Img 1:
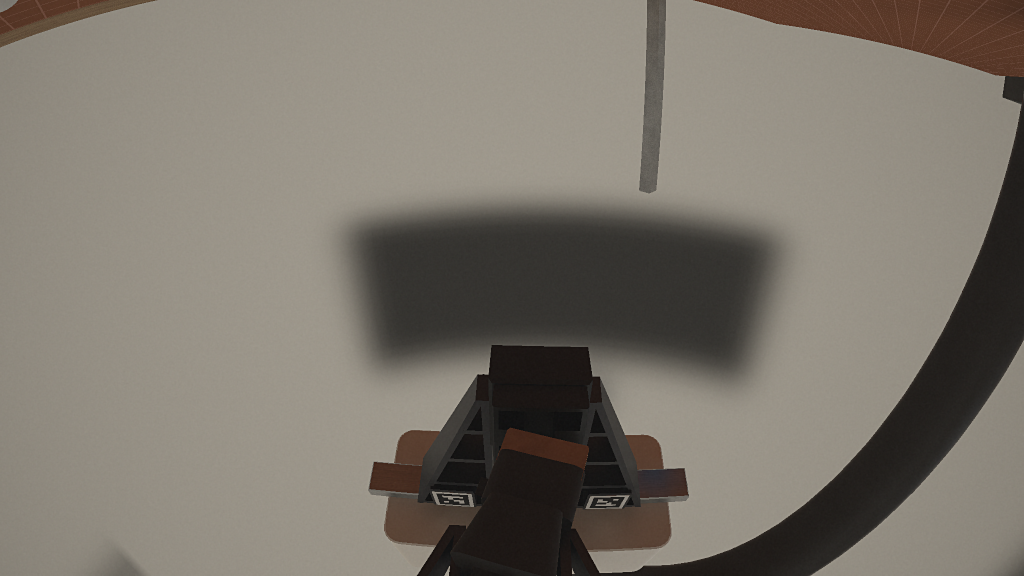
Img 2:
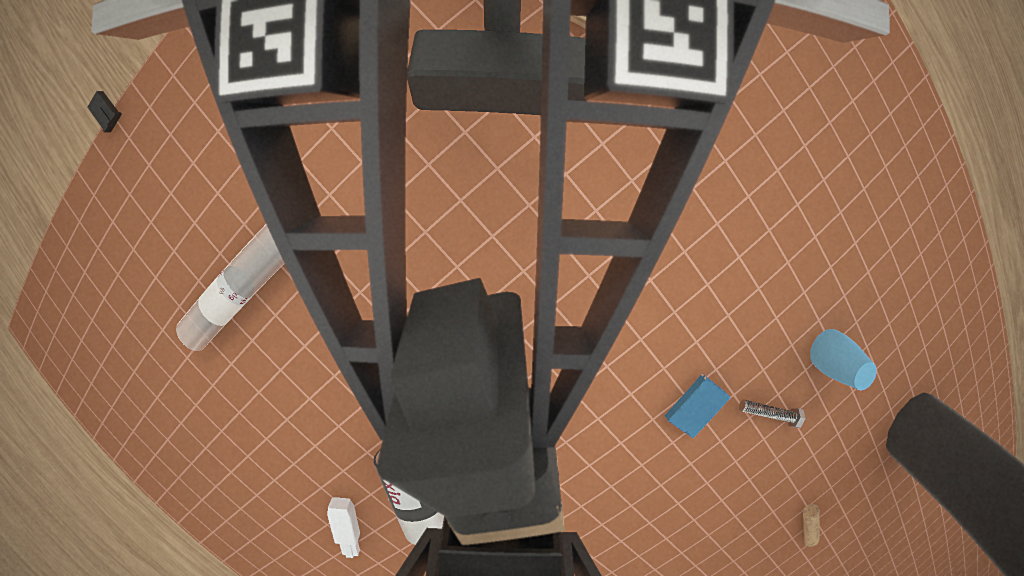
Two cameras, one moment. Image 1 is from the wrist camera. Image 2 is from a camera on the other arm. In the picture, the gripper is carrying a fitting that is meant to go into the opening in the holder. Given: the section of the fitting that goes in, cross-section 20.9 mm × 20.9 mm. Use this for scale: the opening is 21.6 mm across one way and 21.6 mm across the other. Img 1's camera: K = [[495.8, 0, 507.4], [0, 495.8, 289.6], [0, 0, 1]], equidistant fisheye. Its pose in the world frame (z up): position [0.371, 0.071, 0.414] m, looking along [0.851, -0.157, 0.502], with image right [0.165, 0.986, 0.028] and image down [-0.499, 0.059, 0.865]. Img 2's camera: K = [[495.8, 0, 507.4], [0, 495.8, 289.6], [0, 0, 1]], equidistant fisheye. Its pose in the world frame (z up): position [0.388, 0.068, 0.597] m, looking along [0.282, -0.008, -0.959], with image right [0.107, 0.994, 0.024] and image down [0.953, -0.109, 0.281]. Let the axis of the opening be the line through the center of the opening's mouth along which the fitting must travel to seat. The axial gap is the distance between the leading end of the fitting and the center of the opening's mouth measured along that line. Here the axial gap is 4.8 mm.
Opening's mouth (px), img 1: (538, 439)
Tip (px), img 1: (547, 454)
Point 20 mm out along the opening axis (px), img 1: (539, 500)
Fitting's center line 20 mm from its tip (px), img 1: (526, 522)
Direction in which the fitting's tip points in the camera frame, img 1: [0.30, -0.67, 0.68]
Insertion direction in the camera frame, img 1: [0.04, -0.53, 0.85]
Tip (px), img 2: (513, 499)
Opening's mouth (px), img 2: (501, 512)
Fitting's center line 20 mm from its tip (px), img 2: (487, 439)
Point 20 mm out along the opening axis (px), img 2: (503, 440)
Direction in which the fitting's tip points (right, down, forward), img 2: [0.25, 0.84, 0.49]
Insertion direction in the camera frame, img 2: [-0.02, 0.95, 0.31]
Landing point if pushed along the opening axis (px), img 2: (512, 515)
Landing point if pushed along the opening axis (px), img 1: (547, 441)
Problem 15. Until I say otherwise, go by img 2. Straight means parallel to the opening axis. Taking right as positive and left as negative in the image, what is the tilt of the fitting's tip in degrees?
15°
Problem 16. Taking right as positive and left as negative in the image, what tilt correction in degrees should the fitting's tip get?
-15°
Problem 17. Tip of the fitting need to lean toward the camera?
Yes
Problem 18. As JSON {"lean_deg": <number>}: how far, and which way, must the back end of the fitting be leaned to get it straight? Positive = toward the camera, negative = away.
{"lean_deg": -12}
